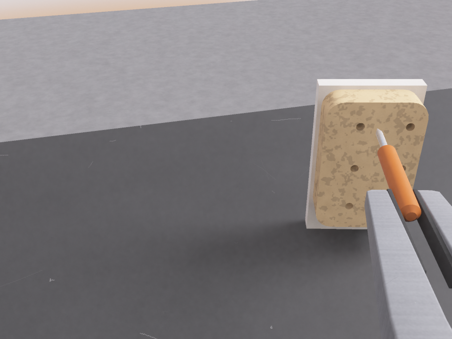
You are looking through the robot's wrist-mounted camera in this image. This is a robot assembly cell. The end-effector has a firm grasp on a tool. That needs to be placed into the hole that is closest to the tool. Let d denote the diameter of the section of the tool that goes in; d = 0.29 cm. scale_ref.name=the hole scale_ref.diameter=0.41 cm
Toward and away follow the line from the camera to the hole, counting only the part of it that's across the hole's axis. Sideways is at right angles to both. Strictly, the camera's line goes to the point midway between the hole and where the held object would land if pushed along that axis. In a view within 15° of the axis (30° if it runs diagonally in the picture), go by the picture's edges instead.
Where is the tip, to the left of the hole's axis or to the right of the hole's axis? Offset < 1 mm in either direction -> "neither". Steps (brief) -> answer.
Tip at (377, 128), hole at (360, 126)
Gap along the axis ≈ 11.0 mm
Pushed straight in, it lands at (372, 118)
Its miss has a component of 14.4 px to the right
Scale that way ≈ 2.25 px/mm
Offset = 14.4 / 2.25 = 6.4 mm
Final answer: Right
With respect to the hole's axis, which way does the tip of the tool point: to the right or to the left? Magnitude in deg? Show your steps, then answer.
Tip at (377, 128)
50 mm back along its center line: (402, 193)
If it were straight, that would be at (408, 193)
The difference has a component of 5.4 px to the left
At about 2.96 px/mm, that's 5.4 / 2.96 = 1.8 mm
Its rear end leans asin(1.8 / 50) = 2° that way, so its tip points to the right
Final answer: Right, 2 degrees
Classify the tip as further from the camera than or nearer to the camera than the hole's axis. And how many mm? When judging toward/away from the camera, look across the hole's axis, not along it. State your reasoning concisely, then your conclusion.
Tip at (377, 128), hole at (360, 126)
Gap along the axis ≈ 11.0 mm
Pushed straight in, it lands at (372, 118)
Its miss has a component of 3.5 px nearer to the camera
Scale that way ≈ 1.87 px/mm
Offset = 3.5 / 1.87 = 1.9 mm
Final answer: Nearer, 1.9 mm
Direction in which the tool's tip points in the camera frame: [0.09, -0.53, 0.84]
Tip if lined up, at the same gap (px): (365, 138)
